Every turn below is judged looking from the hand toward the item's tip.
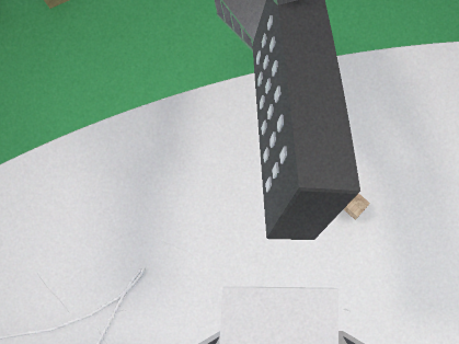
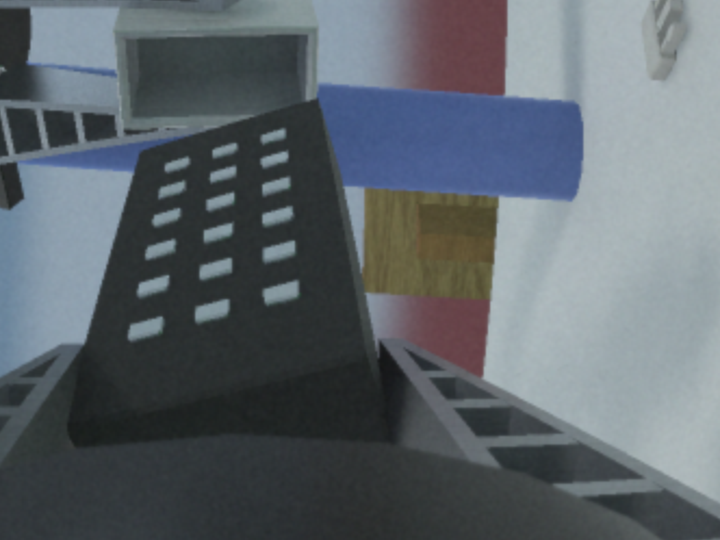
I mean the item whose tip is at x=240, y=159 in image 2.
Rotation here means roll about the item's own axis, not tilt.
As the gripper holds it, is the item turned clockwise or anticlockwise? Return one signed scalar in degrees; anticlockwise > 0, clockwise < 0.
+17
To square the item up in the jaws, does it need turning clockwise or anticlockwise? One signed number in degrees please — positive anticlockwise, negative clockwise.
-17
